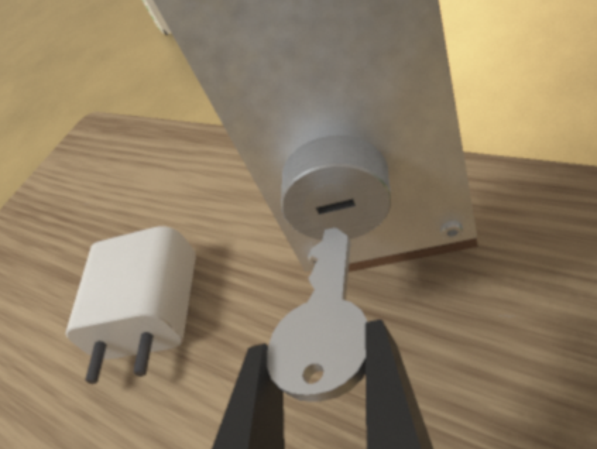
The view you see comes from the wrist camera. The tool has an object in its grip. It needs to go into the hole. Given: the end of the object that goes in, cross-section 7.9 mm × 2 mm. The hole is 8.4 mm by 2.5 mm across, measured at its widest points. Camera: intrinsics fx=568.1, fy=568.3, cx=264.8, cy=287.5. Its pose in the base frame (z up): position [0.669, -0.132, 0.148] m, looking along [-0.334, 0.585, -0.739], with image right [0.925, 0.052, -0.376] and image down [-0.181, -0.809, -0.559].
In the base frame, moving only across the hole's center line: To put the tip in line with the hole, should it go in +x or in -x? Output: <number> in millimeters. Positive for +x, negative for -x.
0.9

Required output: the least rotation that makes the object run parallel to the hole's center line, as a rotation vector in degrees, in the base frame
[1, 0, 6]

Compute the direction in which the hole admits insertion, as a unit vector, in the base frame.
[0.00, 1.00, 0.00]

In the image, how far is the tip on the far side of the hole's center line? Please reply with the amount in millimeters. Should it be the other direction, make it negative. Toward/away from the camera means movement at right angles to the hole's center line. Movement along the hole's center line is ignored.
0.1

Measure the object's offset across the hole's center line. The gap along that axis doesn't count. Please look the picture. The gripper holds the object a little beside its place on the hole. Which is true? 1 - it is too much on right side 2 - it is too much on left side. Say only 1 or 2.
2

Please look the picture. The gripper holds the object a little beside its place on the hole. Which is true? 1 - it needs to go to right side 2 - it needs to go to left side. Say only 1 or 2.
1

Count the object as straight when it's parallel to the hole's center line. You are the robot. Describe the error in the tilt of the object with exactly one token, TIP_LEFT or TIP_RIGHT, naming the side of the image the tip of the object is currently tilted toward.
TIP_RIGHT

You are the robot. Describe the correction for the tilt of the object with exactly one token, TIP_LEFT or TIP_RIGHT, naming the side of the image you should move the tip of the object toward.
TIP_LEFT

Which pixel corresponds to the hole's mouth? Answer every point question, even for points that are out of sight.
[335, 206]

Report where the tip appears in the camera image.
[332, 231]

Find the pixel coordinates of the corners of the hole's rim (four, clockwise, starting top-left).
[315, 207], [353, 198], [356, 206], [318, 214]

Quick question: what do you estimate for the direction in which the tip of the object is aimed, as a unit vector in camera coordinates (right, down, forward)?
[0.15, -0.81, 0.57]

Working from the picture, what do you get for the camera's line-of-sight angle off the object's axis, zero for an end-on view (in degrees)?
49°

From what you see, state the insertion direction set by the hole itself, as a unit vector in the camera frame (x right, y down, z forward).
[0.05, -0.81, 0.59]

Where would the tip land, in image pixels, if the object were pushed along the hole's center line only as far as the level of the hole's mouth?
[331, 207]
